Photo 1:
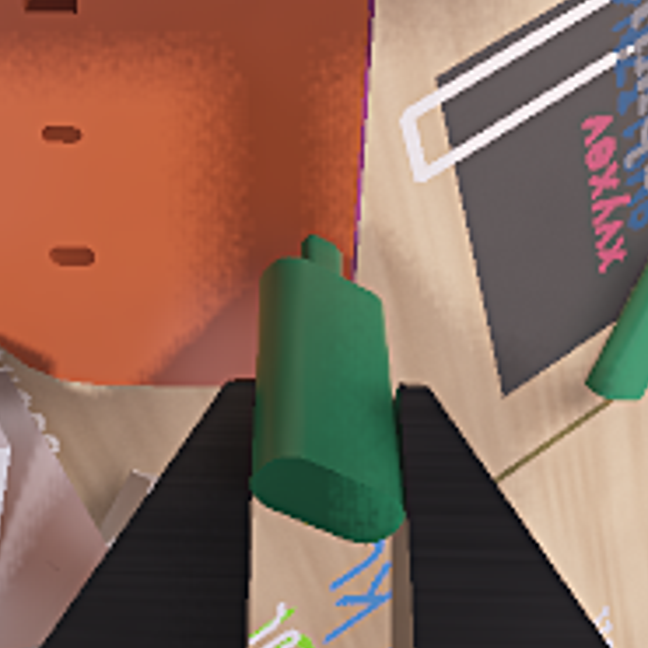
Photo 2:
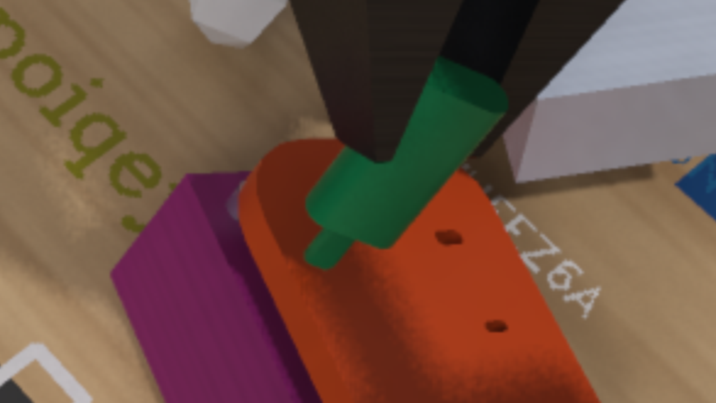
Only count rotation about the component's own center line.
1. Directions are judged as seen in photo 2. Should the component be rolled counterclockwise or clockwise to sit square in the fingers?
Counterclockwise
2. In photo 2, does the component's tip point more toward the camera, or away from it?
Away
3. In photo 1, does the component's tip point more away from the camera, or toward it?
Away
